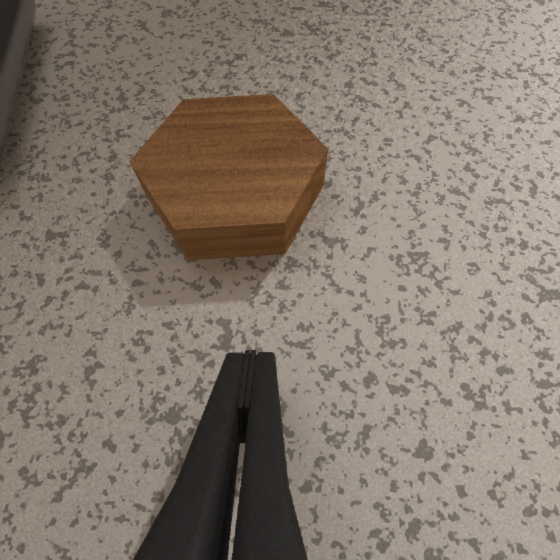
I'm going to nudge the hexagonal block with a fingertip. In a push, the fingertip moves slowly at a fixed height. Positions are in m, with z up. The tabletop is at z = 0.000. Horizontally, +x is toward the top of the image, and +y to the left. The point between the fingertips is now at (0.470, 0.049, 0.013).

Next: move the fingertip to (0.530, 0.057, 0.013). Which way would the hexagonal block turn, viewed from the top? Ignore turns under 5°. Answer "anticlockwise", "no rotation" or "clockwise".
no rotation

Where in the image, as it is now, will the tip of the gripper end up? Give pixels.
(236, 200)

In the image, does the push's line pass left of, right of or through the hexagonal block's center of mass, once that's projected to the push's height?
Through it

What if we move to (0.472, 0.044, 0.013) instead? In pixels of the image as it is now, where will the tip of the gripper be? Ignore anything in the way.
(269, 360)
